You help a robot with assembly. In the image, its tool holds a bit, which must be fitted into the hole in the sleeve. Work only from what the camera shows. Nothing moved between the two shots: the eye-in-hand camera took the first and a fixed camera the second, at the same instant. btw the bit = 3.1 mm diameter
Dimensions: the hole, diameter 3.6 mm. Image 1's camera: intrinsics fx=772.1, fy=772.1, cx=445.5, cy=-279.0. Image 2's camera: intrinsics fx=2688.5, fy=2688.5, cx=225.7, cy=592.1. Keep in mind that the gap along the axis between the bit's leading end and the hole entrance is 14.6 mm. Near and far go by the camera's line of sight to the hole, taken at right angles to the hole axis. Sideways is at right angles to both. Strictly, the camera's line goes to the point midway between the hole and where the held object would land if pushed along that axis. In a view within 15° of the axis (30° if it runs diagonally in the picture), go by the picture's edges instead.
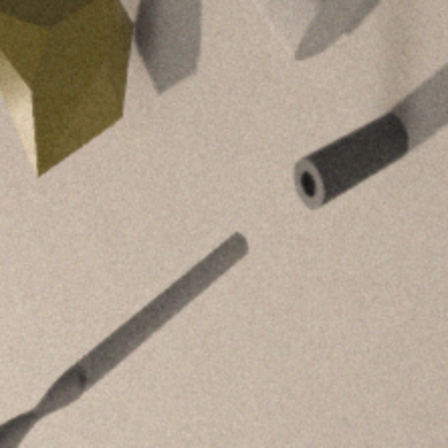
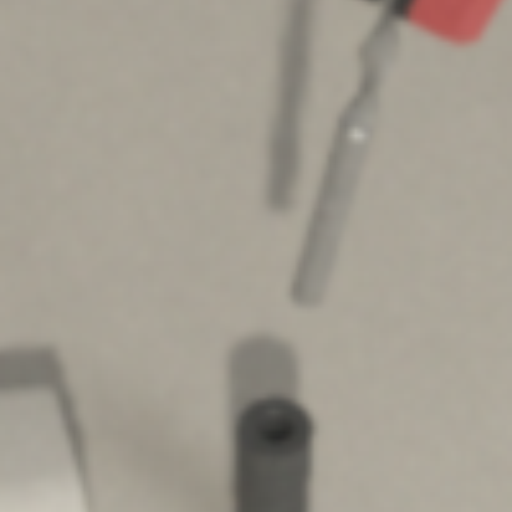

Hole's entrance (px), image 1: [308, 184]
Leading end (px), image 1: [242, 242]
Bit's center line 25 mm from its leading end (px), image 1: [61, 393]
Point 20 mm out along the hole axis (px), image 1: [190, 251]
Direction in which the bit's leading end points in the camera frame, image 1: [0.59, -0.13, 0.80]
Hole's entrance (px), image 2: [275, 426]
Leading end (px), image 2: [306, 297]
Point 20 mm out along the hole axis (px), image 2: [281, 284]
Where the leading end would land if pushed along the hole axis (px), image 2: [300, 400]
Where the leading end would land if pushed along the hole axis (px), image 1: [325, 193]
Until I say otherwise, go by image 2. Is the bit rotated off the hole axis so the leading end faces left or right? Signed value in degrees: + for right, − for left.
-9
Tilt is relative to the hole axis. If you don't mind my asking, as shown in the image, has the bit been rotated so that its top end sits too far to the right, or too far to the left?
Its top end sits 9° too far to the right.
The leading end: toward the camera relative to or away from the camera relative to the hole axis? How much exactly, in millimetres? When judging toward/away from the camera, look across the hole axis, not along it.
Away, 3.5 mm
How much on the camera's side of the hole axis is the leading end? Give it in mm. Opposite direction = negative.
-3.5
